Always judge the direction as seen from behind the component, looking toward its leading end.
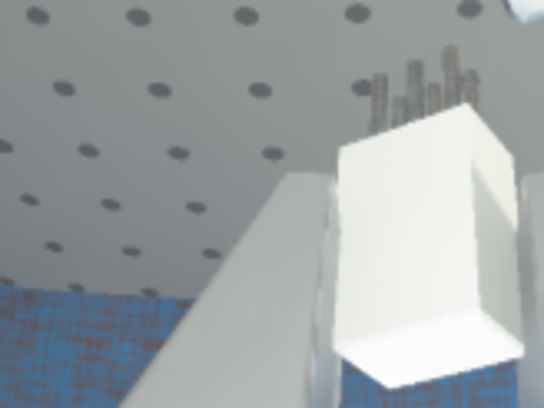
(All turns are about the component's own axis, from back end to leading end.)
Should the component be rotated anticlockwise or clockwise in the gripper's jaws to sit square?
clockwise
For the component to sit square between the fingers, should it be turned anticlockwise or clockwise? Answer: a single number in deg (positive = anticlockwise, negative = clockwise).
-28.9
